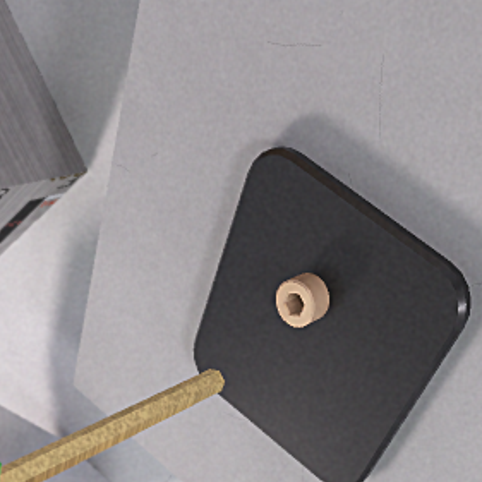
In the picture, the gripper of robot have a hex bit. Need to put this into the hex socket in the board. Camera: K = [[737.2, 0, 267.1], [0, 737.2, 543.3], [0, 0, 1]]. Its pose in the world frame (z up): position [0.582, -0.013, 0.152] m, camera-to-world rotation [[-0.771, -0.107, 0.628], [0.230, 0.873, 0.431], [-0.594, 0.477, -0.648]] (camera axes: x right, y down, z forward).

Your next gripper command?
Shift the hex bit 5.4 mm toward the top of the picture and 7.6 mm to the far side. Then push it straight in.

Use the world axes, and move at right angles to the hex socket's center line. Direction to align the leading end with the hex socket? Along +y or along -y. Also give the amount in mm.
-y, 3.1 mm

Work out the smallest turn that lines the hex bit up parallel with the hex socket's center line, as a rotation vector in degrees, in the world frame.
[-1, 1, 0]

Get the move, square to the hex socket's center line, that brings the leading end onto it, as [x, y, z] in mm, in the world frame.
[8.8, -3.1, 0.0]

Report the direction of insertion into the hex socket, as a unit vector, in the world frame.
[0.00, 0.00, -1.00]
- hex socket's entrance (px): (293, 304)
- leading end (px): (216, 379)
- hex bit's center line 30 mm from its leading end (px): (61, 455)
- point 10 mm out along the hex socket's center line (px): (261, 319)
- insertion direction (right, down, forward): [0.59, -0.48, 0.65]
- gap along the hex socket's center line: 33.7 mm
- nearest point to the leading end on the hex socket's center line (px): (170, 362)
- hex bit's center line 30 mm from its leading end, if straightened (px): (60, 460)
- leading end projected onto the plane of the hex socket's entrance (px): (336, 317)
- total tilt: 2°
